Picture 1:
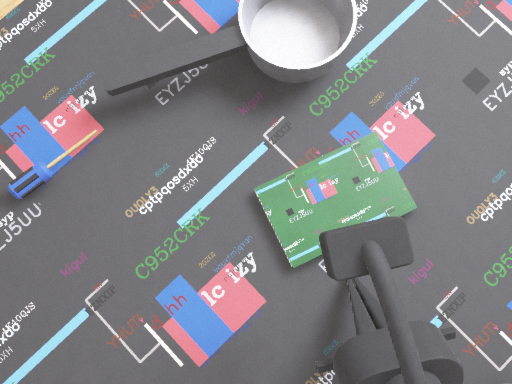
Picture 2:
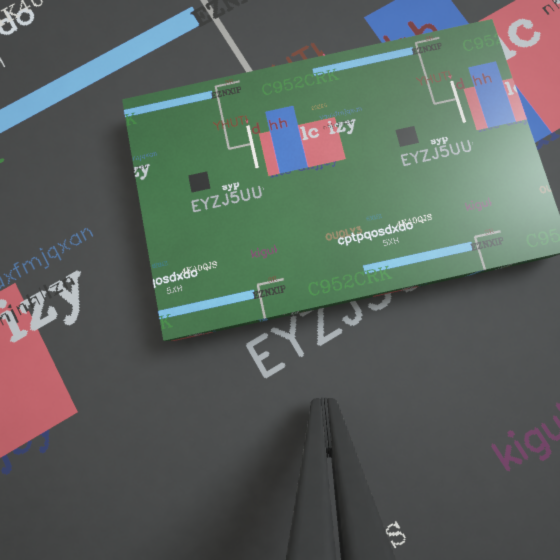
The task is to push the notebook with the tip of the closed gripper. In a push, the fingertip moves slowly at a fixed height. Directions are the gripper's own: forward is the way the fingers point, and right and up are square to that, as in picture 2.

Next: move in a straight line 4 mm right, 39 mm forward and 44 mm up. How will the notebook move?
It slides along with almost no turn.
